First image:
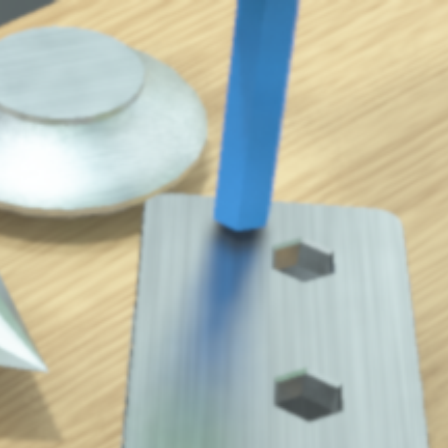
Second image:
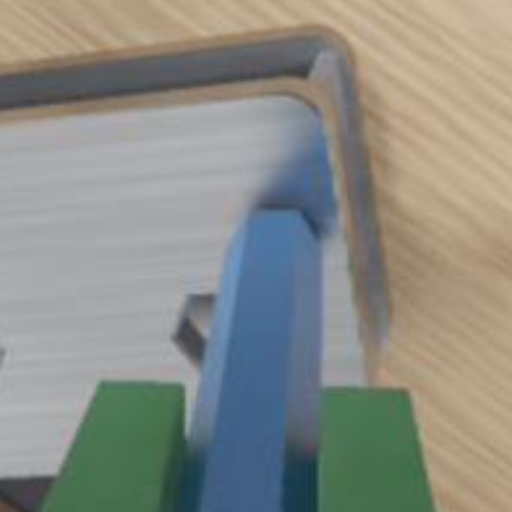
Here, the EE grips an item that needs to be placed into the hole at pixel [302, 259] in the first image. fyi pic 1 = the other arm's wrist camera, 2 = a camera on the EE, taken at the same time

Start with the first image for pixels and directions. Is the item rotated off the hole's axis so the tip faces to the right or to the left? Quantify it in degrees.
Right, 3 degrees

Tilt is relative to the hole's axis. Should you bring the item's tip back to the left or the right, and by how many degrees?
The left, 3°
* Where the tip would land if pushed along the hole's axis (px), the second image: [276, 242]
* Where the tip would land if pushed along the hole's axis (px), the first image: [240, 223]
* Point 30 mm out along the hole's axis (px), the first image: [326, 154]
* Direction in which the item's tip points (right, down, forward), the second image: [0.07, -0.30, 0.95]
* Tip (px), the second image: [274, 249]
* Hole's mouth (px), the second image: [220, 334]

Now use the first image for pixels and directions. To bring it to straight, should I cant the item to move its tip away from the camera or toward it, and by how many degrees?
Tip away from the camera, 7°

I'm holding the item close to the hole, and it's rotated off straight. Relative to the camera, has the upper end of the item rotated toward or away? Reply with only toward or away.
away
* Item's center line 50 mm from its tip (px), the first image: [266, 15]

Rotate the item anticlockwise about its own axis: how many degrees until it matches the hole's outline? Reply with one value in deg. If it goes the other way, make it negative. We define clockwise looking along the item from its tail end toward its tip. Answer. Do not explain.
9
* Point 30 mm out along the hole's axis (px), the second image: [178, 435]
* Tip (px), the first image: [241, 215]
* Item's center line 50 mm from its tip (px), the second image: [257, 408]
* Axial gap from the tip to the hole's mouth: 2.7 mm

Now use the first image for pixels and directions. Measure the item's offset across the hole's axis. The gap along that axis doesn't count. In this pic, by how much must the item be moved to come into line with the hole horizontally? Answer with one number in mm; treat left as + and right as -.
-16.6 mm

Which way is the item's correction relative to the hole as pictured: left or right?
Right

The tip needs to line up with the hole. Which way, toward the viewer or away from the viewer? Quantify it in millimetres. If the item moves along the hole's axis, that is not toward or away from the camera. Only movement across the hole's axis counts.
Toward, 10.0 mm

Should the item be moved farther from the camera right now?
No

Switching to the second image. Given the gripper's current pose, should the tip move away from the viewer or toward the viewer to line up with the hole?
Away
